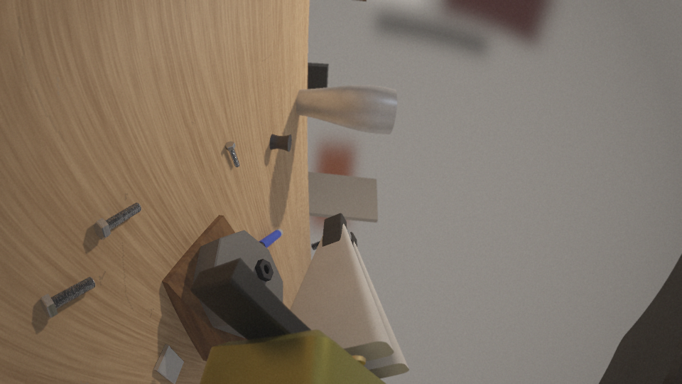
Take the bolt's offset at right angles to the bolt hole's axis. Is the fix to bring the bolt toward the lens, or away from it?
Away from the lens, 2.6 mm.
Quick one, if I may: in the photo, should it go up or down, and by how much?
Down, 3.9 mm
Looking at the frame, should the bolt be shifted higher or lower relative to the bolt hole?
Lower
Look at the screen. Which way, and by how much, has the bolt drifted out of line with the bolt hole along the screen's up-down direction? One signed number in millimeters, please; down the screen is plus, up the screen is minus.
-3.9 mm
